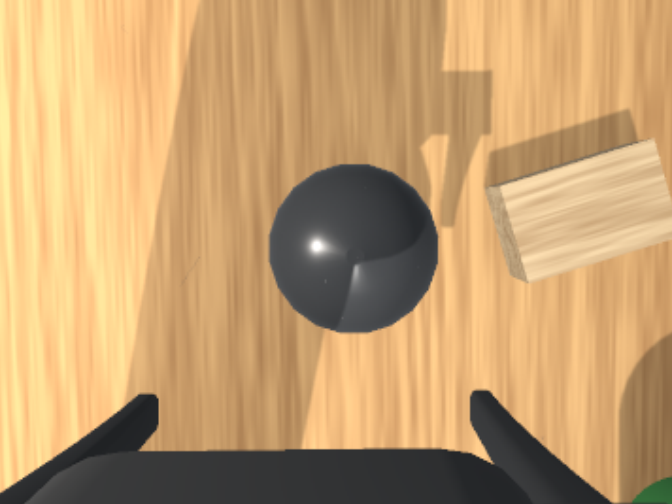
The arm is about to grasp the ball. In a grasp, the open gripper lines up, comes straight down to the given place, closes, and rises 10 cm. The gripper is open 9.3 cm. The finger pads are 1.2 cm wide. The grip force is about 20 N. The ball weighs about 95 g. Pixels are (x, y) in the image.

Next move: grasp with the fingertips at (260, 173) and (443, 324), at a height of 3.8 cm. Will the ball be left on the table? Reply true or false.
false
